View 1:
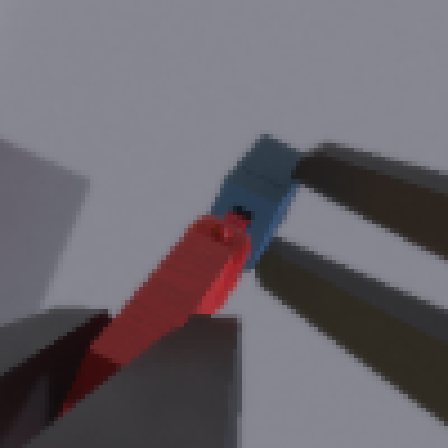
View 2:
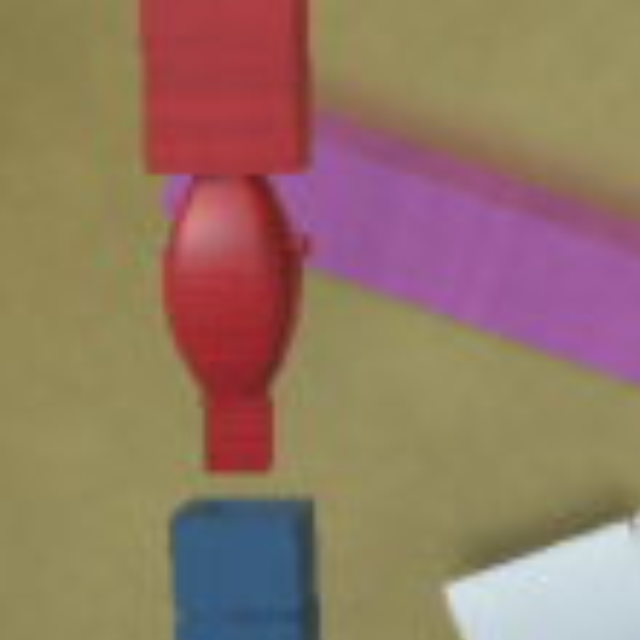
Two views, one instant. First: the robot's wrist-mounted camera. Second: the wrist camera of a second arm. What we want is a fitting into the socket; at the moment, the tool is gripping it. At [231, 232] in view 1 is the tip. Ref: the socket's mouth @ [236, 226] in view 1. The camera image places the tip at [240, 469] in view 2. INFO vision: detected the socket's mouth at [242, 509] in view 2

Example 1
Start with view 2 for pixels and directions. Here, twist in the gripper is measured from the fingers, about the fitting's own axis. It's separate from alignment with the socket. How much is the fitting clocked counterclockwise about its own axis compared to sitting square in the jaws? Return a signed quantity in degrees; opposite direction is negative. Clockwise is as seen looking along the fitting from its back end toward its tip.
-24
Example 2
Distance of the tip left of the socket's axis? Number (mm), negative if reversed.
0.0
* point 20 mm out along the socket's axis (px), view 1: [195, 279]
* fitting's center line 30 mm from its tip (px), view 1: [166, 319]
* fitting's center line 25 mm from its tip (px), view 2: [226, 80]
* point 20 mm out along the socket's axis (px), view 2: [229, 200]
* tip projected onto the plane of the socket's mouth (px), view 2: [242, 509]
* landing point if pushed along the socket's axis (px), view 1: [236, 226]
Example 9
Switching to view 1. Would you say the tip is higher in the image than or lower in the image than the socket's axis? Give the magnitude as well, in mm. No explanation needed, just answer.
0.0 mm
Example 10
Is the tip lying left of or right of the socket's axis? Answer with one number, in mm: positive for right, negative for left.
0.0
